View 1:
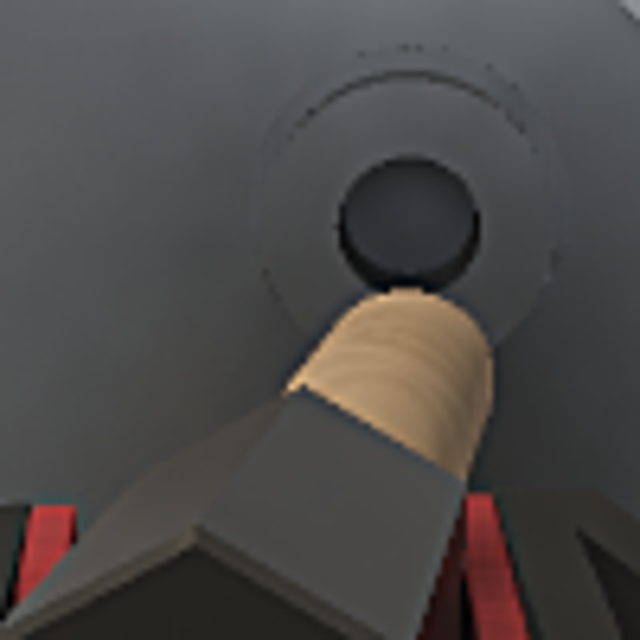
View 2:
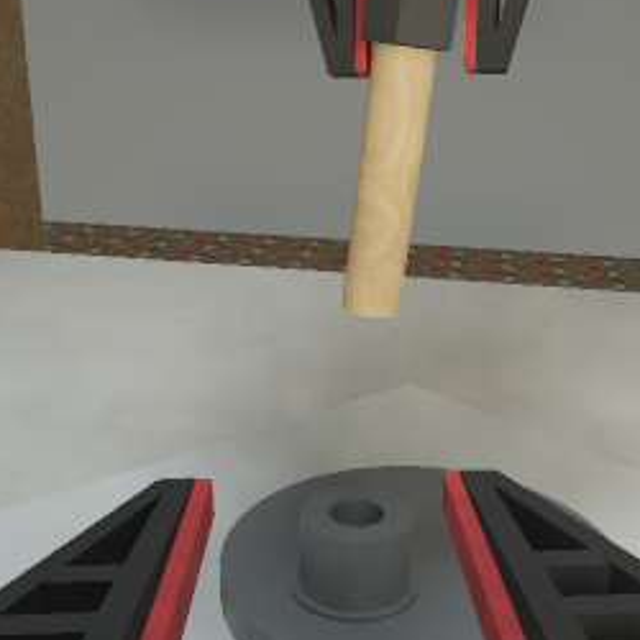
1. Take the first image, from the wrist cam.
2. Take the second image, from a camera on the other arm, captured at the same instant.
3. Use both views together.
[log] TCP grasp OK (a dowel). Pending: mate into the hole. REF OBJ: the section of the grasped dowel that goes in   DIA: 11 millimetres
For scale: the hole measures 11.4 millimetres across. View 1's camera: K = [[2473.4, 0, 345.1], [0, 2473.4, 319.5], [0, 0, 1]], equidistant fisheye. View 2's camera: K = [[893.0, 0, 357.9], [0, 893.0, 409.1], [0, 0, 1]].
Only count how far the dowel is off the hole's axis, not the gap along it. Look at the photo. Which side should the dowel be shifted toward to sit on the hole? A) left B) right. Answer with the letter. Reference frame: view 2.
A
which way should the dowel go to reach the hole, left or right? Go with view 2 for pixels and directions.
left
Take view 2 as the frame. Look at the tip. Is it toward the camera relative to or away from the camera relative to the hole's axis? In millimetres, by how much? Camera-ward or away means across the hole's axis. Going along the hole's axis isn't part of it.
Away, 4.5 mm
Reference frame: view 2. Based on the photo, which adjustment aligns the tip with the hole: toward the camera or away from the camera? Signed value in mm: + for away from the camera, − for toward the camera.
-4.5
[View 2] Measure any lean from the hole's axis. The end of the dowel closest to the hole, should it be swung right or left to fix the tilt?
It should be swung right.
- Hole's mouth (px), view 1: [409, 228]
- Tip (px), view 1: [406, 377]
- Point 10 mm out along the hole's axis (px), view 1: [408, 243]
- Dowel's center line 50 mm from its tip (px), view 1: [295, 583]
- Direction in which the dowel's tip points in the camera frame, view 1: [0.12, -0.15, 0.98]
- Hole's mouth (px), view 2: [356, 513]
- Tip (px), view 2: [370, 308]
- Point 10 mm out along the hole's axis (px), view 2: [358, 469]
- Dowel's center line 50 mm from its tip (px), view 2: [408, 27]
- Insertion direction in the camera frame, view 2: [-0.03, 0.93, 0.38]
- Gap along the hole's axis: 42.1 mm
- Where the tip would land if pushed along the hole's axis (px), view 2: [362, 502]
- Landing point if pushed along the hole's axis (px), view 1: [407, 285]
